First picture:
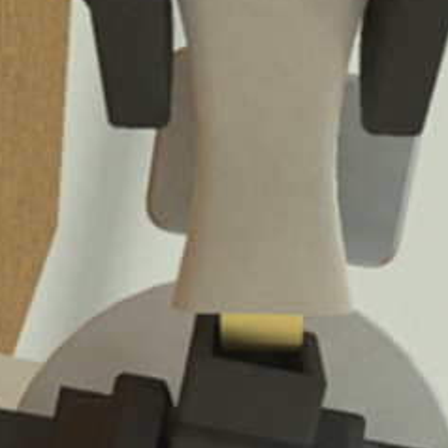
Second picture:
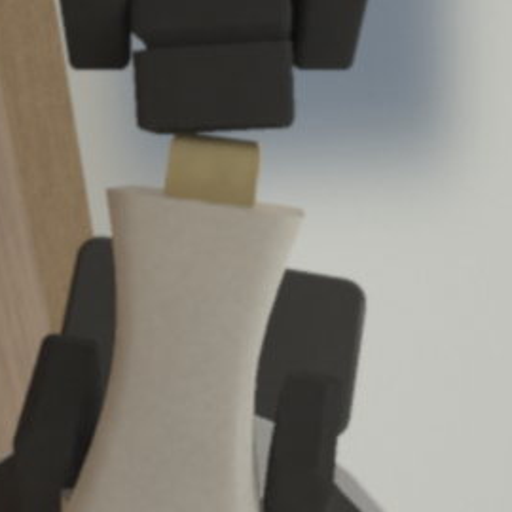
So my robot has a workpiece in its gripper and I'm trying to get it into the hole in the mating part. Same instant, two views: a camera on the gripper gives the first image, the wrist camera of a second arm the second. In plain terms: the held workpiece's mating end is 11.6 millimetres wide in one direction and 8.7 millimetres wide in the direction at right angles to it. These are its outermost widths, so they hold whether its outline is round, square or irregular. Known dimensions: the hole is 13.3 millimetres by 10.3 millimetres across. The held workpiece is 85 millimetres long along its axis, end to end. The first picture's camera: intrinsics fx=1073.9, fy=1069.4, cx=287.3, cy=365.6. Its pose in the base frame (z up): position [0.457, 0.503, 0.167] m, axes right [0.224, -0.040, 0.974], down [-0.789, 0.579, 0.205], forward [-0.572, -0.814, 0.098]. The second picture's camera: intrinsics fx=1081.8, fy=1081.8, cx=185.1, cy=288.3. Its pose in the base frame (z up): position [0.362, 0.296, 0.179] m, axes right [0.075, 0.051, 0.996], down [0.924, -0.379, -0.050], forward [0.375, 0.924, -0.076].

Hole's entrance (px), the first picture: (258, 343)
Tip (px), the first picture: (260, 334)
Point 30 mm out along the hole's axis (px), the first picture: (320, 75)
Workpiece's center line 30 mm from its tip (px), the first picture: (267, 59)
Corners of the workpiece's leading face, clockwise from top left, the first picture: (226, 319), (293, 321), (297, 350), (225, 349)
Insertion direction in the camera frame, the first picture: [-0.22, 0.92, 0.32]
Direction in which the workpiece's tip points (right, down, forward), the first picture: [-0.03, 0.94, 0.34]
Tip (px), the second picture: (220, 137)
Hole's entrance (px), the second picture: (219, 128)
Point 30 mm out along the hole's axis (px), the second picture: (233, 419)
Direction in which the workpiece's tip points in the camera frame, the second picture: [0.14, -0.98, -0.12]
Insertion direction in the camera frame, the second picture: [-0.05, -0.99, -0.10]
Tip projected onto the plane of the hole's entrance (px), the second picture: (219, 128)
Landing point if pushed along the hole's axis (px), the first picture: (258, 342)

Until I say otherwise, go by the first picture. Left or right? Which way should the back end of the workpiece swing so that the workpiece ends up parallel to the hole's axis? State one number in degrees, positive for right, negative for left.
11

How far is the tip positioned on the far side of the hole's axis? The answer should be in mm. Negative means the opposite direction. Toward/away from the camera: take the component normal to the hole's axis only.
0.7

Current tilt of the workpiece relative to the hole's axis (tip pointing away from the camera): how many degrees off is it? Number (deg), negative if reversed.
1

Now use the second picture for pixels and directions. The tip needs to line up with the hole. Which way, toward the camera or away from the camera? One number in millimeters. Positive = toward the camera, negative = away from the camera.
-0.7
